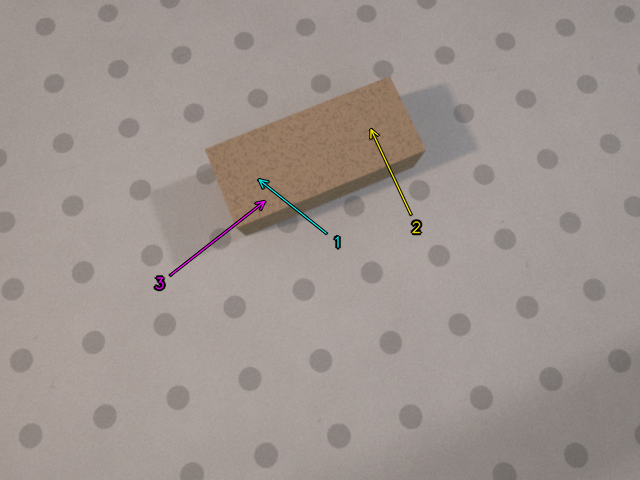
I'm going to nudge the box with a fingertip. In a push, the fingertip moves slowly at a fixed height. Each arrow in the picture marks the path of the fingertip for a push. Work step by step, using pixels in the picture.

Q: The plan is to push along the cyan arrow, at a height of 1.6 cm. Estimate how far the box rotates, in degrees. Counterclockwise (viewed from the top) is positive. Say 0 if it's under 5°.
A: Center of mass: (315, 158)
Path: (326, 233) to (259, 179)
Looking along the push, its line passes 2.7 cm left of the center of mass.
Pushing on the left turns it clockwise.
Answer: -32
